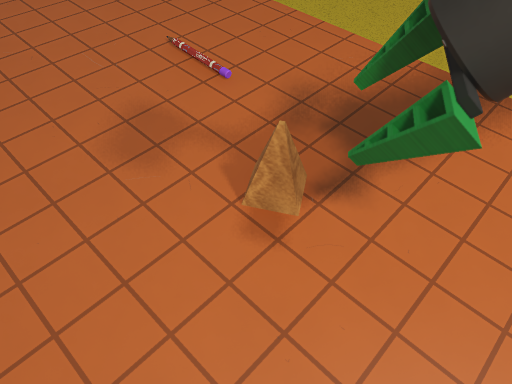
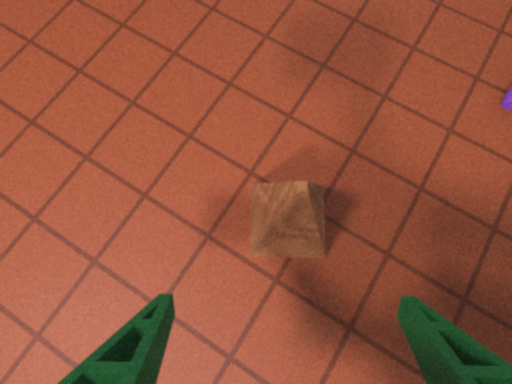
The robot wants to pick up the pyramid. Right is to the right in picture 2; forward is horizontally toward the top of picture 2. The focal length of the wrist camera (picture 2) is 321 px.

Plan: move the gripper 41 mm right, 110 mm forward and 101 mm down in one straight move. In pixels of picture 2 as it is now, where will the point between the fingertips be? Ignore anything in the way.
(325, 140)

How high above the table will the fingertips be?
-8 mm

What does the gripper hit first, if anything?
The pyramid
